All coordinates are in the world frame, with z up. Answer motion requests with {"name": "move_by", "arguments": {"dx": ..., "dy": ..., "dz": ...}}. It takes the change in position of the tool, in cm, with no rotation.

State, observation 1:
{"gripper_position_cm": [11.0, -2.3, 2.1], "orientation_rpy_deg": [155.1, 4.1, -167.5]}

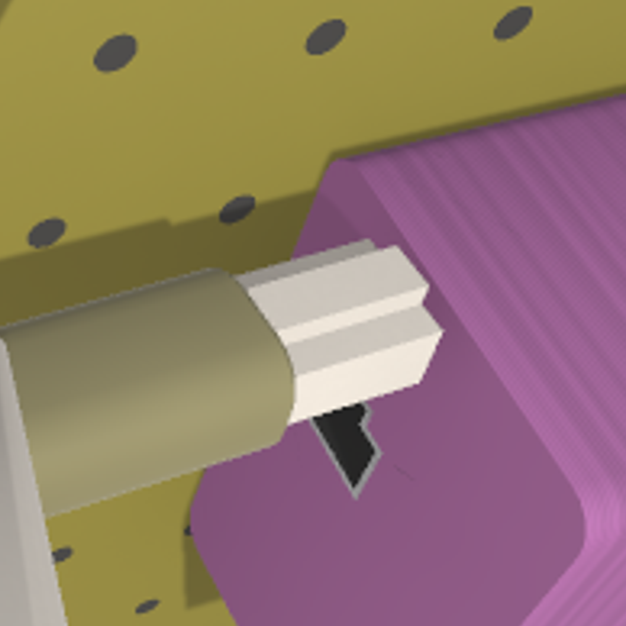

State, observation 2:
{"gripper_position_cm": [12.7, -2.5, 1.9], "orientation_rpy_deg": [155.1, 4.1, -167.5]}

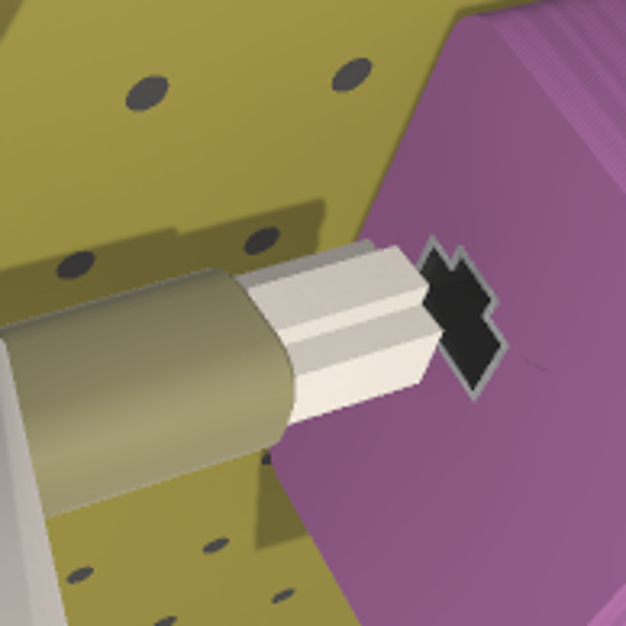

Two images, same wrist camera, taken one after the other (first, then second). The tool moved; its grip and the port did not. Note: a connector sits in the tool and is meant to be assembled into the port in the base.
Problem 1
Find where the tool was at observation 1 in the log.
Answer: [11.0, -2.3, 2.1]
